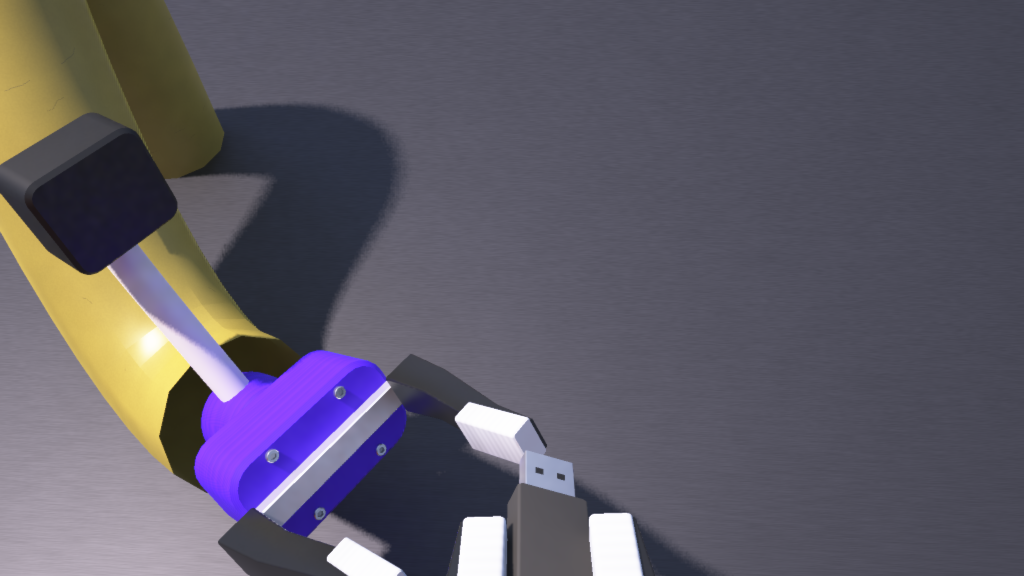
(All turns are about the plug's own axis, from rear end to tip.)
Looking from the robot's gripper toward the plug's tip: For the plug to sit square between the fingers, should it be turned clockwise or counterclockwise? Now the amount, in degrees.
23 degrees counterclockwise

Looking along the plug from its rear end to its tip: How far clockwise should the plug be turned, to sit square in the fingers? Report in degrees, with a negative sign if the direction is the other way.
-23
